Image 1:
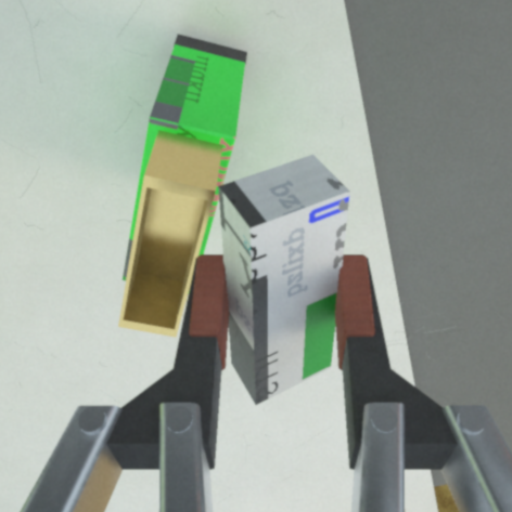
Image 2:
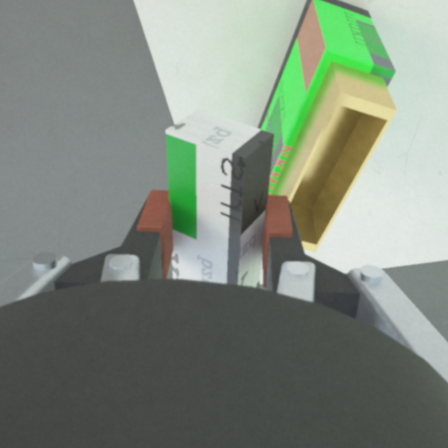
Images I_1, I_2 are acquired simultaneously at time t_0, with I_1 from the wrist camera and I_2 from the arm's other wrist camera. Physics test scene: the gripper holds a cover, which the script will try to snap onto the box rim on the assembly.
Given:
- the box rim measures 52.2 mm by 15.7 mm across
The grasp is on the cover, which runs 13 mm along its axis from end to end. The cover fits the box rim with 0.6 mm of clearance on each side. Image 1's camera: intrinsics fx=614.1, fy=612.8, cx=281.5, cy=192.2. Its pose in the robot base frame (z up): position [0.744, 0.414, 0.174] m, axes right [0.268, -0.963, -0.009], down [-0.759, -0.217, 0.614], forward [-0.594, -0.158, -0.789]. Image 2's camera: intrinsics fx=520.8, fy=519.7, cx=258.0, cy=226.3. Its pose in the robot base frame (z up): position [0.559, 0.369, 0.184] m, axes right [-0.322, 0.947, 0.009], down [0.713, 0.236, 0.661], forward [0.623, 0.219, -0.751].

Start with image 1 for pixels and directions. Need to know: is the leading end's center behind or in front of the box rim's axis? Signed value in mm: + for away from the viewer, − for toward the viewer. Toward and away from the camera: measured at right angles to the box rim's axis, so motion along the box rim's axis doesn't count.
-11.0
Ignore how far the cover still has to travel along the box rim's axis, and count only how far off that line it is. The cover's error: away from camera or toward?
Toward the camera.
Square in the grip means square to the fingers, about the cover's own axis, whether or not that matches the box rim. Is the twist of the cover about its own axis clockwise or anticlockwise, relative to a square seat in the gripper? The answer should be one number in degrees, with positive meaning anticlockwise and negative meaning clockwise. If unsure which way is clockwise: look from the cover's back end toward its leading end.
-1
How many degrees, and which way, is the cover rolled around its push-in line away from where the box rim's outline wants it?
16° counterclockwise.
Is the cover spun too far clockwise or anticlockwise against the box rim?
anticlockwise
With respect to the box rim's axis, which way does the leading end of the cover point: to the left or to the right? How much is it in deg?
30 degrees left
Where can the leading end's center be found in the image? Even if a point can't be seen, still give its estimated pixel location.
(267, 269)
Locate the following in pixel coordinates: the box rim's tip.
(162, 265)
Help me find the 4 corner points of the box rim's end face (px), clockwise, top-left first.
(144, 175), (215, 190), (176, 337), (117, 326)
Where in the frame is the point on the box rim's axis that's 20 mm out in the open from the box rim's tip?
(147, 330)
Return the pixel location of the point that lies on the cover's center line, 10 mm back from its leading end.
(289, 299)
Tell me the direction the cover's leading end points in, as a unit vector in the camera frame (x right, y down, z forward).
[-0.49, -0.57, 0.66]
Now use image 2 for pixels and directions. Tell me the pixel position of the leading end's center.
(231, 215)
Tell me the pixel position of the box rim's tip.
(326, 182)
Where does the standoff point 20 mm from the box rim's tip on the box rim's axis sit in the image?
(334, 230)
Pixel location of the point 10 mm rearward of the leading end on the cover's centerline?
(211, 235)
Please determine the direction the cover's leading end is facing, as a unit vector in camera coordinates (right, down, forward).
[0.49, -0.52, 0.70]
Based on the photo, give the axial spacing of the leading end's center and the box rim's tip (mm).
7.8
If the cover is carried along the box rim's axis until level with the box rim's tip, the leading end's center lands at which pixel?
(232, 198)
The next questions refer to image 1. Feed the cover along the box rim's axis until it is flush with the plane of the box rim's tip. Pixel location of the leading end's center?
(268, 245)
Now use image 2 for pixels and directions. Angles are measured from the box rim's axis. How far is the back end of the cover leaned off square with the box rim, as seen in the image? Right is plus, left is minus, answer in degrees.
-29°
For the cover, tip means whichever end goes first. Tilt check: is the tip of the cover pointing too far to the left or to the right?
right
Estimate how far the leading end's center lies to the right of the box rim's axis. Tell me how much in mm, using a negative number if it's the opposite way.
-26.6
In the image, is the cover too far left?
Yes
